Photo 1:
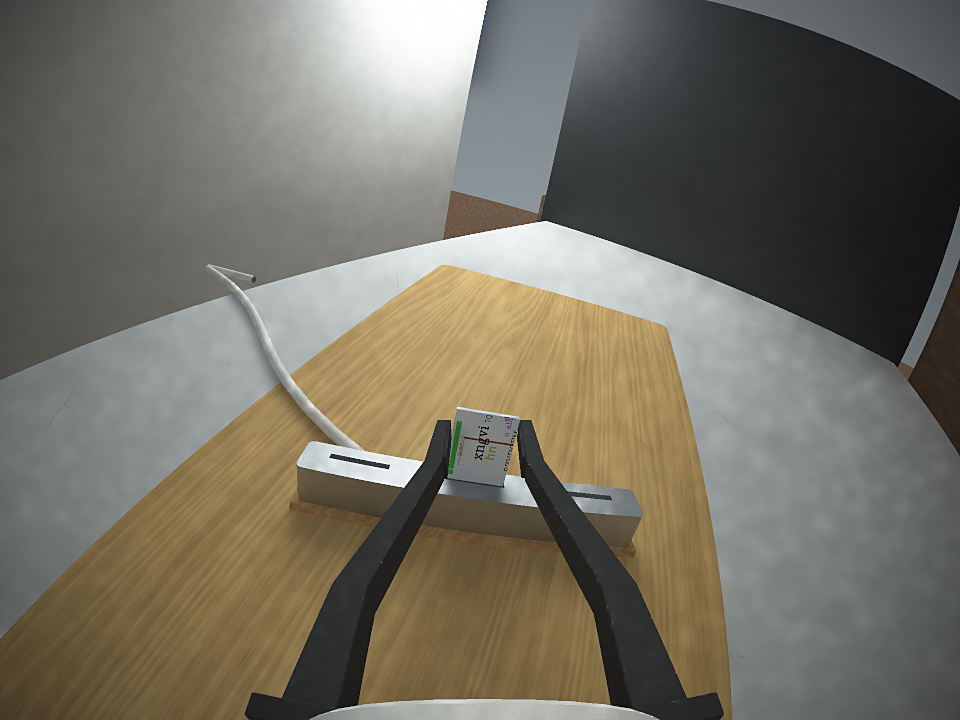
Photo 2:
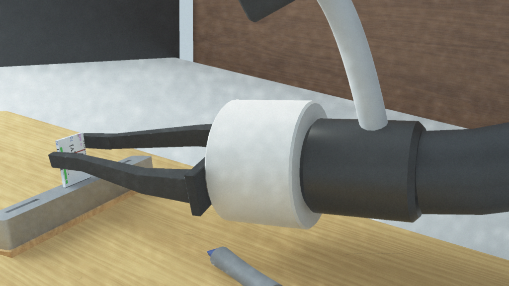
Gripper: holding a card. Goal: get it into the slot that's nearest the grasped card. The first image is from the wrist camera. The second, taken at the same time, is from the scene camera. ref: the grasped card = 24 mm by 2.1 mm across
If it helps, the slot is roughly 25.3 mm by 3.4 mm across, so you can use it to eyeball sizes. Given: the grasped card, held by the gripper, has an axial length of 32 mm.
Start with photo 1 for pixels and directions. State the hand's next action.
It's lined up and straight, so guide it straight in.
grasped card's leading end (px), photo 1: (473, 480)
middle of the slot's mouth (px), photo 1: (473, 481)
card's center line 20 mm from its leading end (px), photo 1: (482, 439)
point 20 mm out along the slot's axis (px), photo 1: (482, 440)
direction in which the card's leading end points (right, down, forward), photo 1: [-0.18, 0.92, 0.36]
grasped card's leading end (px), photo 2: (77, 182)
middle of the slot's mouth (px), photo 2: (76, 182)
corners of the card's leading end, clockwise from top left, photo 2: (63, 187), (87, 177), (90, 177), (65, 187)
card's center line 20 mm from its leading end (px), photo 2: (72, 153)
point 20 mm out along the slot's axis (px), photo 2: (72, 154)
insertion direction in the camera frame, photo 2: [0.09, 0.97, 0.21]
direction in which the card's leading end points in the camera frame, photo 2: [0.09, 0.97, 0.21]
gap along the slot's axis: 0.2 mm
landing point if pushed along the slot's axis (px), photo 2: (77, 182)
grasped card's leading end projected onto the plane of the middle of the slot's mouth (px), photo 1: (473, 481)
